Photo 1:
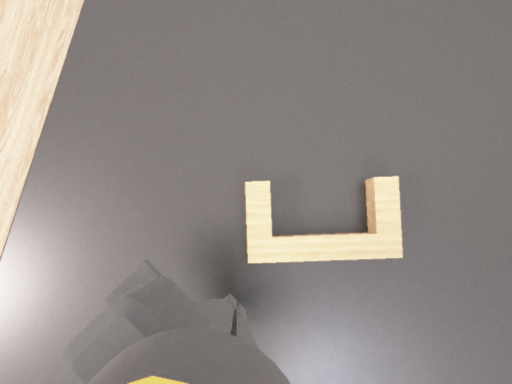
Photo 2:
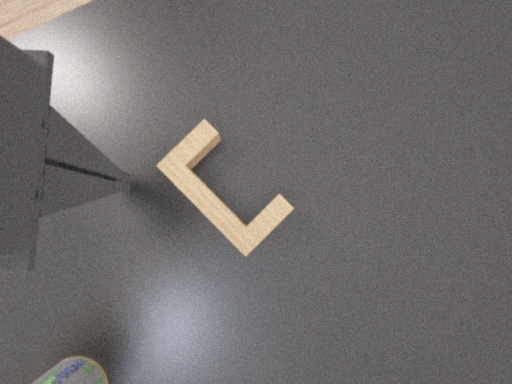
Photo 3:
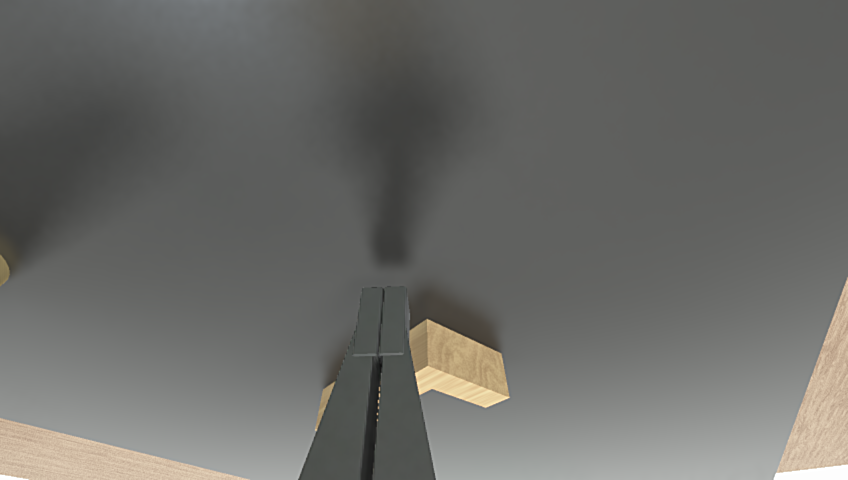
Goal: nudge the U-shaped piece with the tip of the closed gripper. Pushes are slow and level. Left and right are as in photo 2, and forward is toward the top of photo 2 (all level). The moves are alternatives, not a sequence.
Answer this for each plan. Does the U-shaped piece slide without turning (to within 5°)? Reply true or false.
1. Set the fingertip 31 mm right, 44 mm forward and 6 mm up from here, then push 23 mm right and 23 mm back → true
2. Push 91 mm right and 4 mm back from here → false
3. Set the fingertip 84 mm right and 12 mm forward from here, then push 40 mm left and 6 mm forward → false
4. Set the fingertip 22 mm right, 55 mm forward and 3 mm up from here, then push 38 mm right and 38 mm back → true
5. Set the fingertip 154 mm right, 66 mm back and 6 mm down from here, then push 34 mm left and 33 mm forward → true
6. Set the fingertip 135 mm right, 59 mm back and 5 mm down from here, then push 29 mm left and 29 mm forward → true
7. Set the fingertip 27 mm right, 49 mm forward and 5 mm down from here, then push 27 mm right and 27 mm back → true
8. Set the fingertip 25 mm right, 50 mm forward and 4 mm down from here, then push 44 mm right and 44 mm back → true
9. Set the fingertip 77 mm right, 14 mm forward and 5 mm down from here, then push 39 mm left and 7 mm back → false
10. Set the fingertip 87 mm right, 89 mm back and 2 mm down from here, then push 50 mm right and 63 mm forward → false
